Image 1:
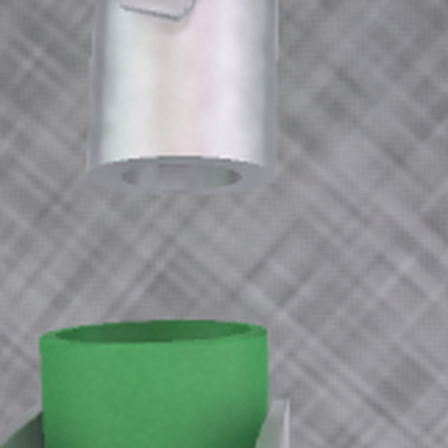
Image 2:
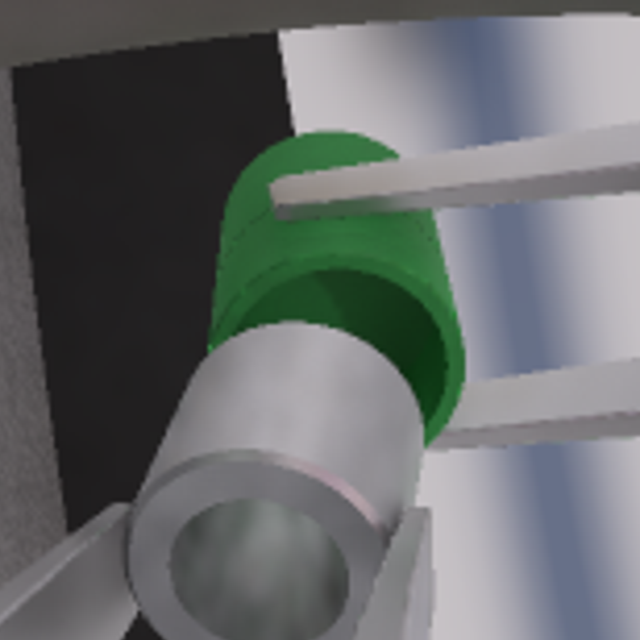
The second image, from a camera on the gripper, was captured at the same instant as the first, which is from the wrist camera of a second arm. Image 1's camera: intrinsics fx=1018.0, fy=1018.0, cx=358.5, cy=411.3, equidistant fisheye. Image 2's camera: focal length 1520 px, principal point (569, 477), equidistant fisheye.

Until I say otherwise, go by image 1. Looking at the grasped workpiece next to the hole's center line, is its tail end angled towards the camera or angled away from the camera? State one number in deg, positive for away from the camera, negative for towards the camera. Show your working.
Leading end at (181, 177)
20 mm back along its center line: (185, 38)
If it were straight, that would be at (181, 32)
The difference has a component of 4.2 px away from the camera
At about 1.32 px/mm, that's 4.2 / 1.32 = 3.2 mm
Its tail end leans asin(3.2 / 20) = 9° that way, so its leading end points towards the camera
Answer: +9
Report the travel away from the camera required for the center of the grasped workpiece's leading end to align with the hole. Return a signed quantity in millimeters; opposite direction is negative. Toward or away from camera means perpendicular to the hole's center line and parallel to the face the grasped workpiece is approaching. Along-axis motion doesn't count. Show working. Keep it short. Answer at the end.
Image 1: leading end at (181, 177), hole at (153, 331)
Image 2: leading end at (301, 433), hole at (336, 371)
Let g be the gap along the axis, d the offset away from image 1's camera, and s the offset to the right in image 1
s ≈ 4.1 mm
In image 1 it looks 20.7 mm out along the axis: 0.99 g + 0.1 d = 20.7
In image 2 it looks -4.1 mm across the axis (right is positive): -0.98 d - 0.19 s = -4.1
Solving: g = 20.6 mm, d = 3.4 mm
Answer: -3.4
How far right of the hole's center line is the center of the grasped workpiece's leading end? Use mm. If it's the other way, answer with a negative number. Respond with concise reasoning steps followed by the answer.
Leading end at (181, 177), hole at (153, 331)
Gap along the axis ≈ 20.4 mm
Pushed straight in, it lands at (183, 327)
Its miss has a component of 30.1 px right
Scale that way ≈ 7.4 px/mm
Offset = 30.1 / 7.4 = 4.1 mm
Answer: +4.1
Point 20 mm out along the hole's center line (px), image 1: (150, 180)
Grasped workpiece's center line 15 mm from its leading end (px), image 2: (278, 511)
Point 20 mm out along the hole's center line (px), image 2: (342, 456)
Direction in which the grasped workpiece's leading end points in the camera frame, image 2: [0.00, -0.52, 0.86]
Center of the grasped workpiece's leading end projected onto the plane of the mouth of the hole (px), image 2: (300, 348)
